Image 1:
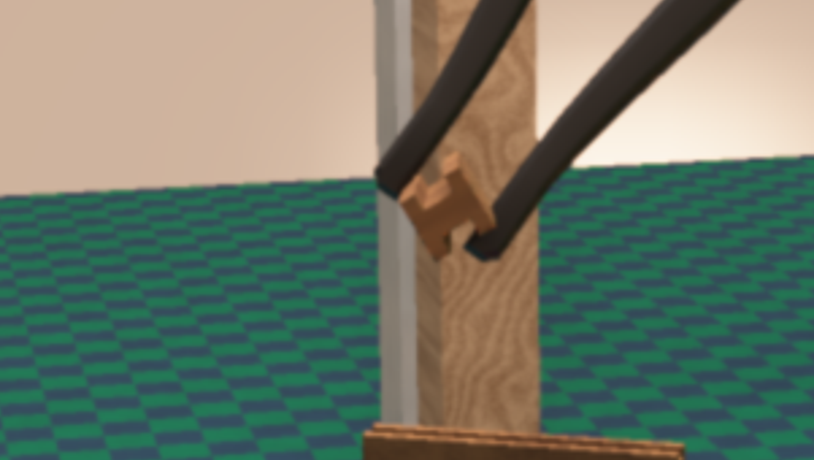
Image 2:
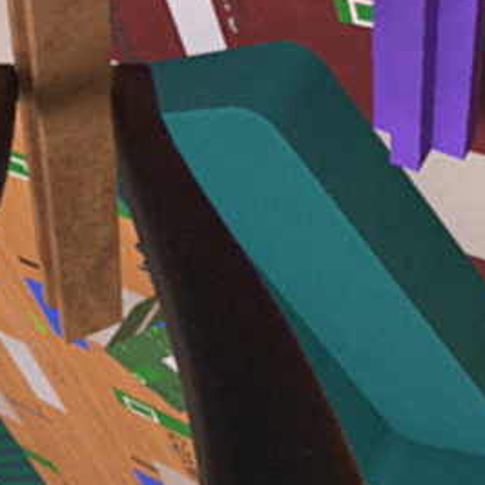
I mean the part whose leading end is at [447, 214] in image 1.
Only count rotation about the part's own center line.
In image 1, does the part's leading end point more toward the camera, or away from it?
toward
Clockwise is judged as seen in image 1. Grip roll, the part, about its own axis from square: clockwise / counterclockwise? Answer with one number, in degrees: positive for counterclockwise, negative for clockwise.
-23
